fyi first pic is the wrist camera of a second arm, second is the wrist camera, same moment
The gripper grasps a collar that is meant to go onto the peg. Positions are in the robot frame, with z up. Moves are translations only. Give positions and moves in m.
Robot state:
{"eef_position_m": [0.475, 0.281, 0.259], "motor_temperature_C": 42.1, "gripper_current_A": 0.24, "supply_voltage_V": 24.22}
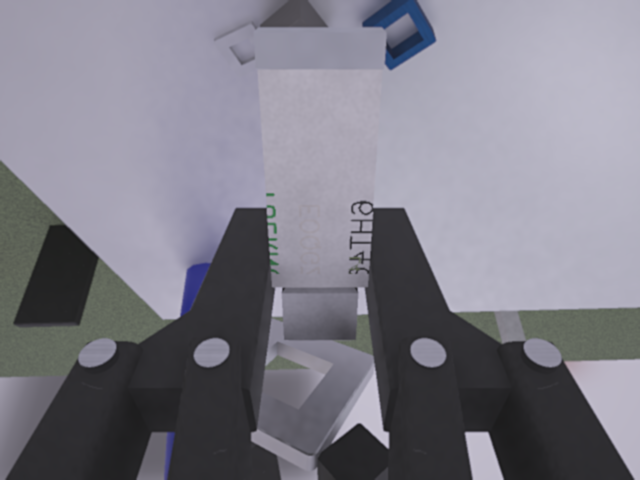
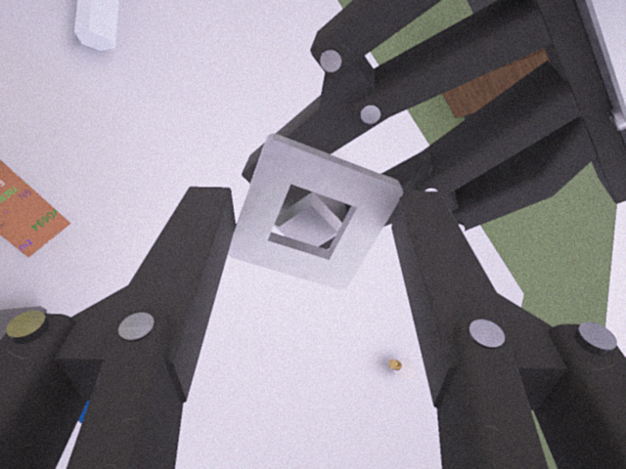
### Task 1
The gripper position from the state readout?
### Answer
[0.475, 0.281, 0.259]

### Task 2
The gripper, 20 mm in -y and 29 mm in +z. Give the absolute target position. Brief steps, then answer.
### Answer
Now at [0.475, 0.281, 0.259]
Move by [0.000, -0.020, 0.029]
x: 0.475 + 0.000 = 0.475
y: 0.281 - 0.020 = 0.261
z: 0.259 + 0.029 = 0.288
Answer: [0.475, 0.261, 0.288]
